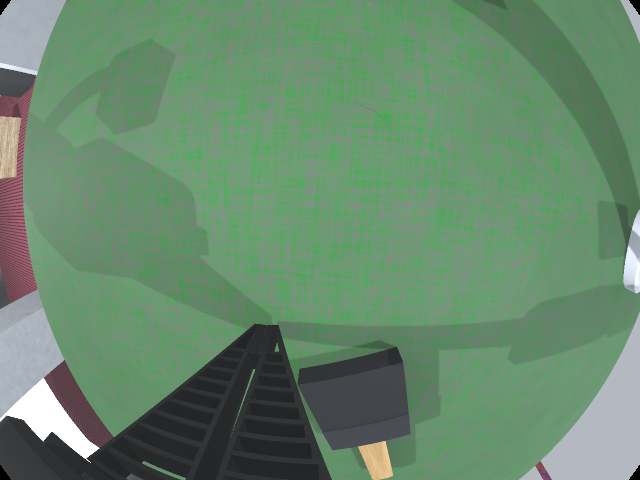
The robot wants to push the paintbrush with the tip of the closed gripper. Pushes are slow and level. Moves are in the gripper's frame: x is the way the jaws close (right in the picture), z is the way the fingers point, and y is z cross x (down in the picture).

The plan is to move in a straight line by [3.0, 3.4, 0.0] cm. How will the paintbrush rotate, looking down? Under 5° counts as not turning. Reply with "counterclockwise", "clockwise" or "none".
none

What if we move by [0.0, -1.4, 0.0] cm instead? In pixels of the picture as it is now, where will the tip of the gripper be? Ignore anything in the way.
[264, 306]

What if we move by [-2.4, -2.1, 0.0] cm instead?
[212, 288]
